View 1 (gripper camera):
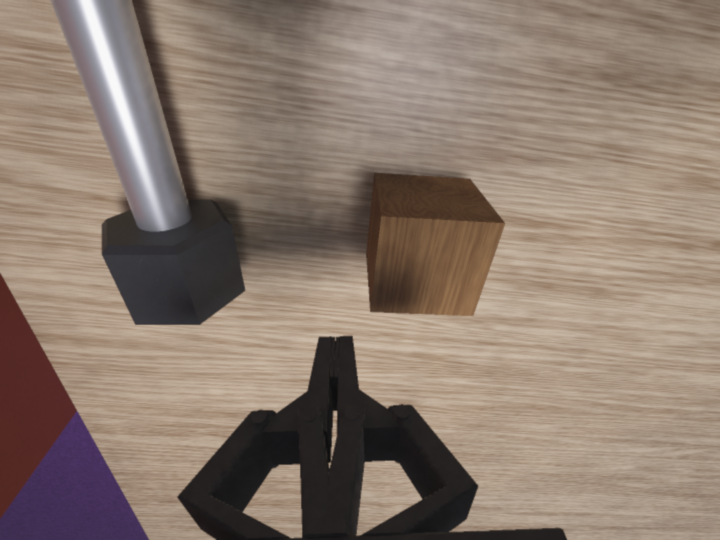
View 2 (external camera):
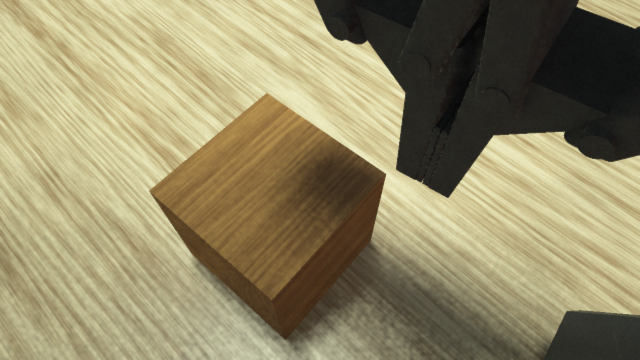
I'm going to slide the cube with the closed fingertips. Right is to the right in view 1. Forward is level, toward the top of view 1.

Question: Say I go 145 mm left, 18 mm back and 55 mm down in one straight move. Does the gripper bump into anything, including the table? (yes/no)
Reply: yes
